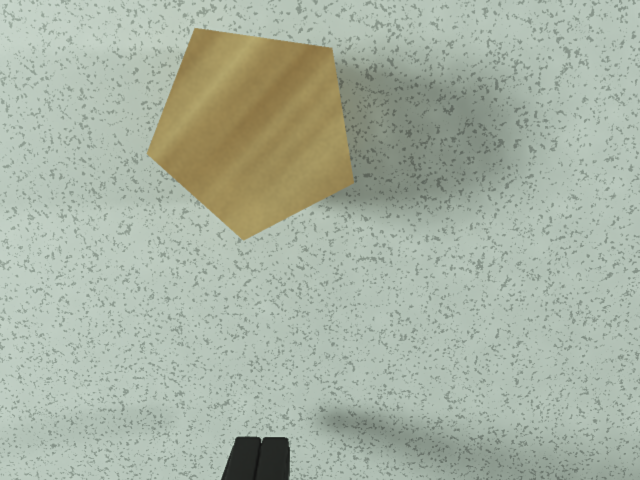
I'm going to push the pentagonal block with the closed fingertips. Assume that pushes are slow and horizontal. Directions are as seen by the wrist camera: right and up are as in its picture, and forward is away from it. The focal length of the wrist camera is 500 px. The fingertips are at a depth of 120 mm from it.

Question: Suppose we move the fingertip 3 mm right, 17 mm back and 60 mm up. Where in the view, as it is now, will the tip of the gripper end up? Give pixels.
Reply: [267, 191]

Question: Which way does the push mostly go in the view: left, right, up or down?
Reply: up

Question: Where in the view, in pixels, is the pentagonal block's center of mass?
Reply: [268, 127]

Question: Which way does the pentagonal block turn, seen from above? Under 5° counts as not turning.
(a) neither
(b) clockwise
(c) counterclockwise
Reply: a

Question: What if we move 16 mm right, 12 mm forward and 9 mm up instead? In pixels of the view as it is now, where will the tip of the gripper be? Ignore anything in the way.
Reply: [327, 393]

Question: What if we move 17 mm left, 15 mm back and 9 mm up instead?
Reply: [172, 434]
